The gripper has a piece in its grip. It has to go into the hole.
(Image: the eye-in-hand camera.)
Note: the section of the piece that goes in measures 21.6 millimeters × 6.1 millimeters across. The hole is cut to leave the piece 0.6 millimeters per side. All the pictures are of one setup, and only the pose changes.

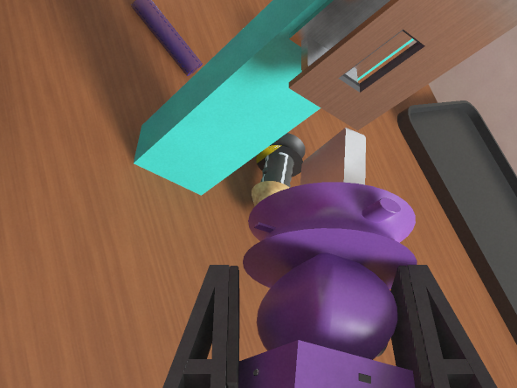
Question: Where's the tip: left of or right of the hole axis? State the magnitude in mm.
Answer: Left, 15.1 mm
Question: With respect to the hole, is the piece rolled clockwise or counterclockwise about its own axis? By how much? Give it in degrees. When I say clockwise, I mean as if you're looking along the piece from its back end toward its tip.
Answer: Counterclockwise, 11 degrees
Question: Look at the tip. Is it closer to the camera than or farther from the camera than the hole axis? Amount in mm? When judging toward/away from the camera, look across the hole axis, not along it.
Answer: Farther, 4.4 mm
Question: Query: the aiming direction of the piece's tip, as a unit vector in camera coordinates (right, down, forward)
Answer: [0.12, -0.82, 0.56]

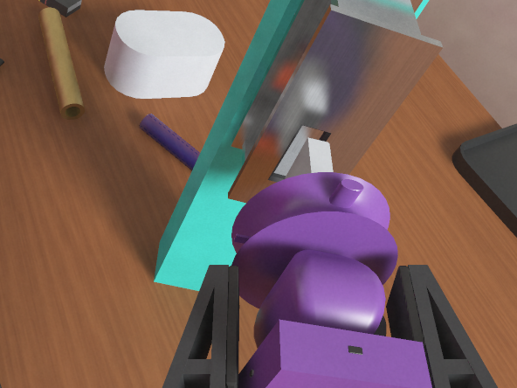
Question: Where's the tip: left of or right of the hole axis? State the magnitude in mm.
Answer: Right, 1.4 mm
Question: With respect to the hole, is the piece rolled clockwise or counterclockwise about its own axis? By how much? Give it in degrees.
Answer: Counterclockwise, 2 degrees
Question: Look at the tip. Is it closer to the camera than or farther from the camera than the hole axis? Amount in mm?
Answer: Closer, 2.9 mm
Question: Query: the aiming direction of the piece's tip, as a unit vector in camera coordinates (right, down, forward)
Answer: [0.00, -0.70, 0.71]

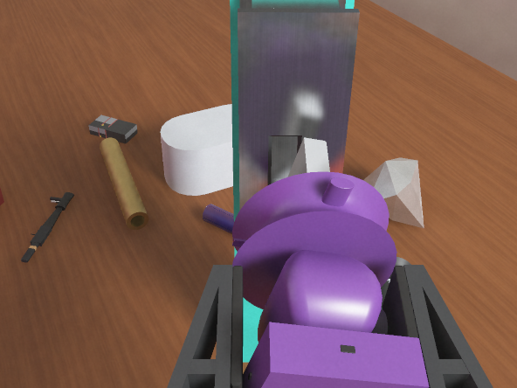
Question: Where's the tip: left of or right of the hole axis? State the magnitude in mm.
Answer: Right, 5.7 mm
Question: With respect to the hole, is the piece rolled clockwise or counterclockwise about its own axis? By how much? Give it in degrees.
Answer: Clockwise, 13 degrees
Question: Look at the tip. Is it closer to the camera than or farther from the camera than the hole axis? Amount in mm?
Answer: Closer, 4.6 mm
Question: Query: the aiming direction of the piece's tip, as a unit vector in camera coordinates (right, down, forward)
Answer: [0.00, -0.70, 0.71]

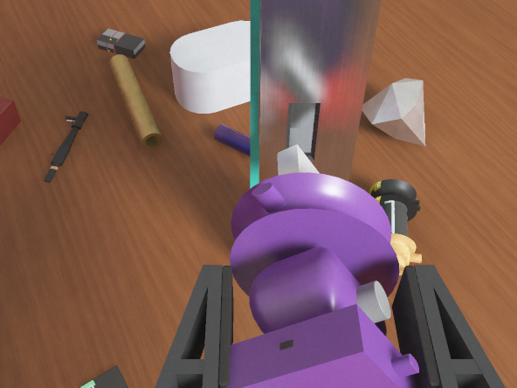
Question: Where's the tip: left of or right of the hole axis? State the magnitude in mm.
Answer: Right, 0.2 mm
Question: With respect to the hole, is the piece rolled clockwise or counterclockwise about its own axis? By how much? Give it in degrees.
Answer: Counterclockwise, 32 degrees
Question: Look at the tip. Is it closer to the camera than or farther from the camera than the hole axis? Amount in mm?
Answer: Closer, 2.4 mm
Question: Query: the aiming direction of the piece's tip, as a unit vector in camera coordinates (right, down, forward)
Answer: [0.00, -0.65, 0.76]

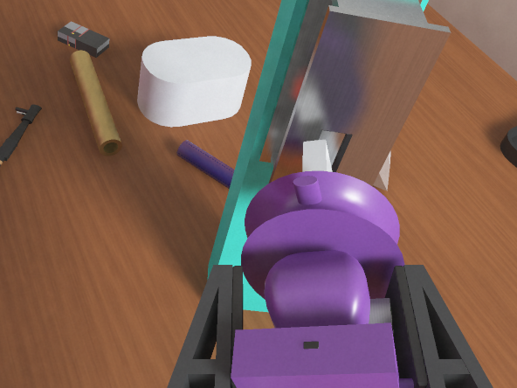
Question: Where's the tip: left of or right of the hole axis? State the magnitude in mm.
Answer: Left, 1.0 mm
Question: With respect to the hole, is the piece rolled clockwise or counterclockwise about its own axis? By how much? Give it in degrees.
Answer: Counterclockwise, 25 degrees
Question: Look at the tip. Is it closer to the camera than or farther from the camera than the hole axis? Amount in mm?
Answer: Closer, 2.5 mm
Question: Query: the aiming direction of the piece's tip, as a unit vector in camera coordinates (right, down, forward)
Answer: [0.07, -0.69, 0.72]

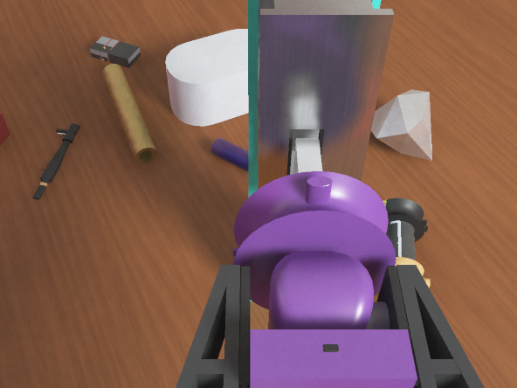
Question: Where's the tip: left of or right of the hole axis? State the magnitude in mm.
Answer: 0.0 mm
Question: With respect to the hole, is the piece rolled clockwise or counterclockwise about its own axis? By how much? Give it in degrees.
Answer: 0 degrees
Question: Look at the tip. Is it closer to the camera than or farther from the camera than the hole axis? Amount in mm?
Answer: 0.0 mm
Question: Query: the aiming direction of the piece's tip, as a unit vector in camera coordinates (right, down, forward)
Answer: [0.00, -0.70, 0.71]
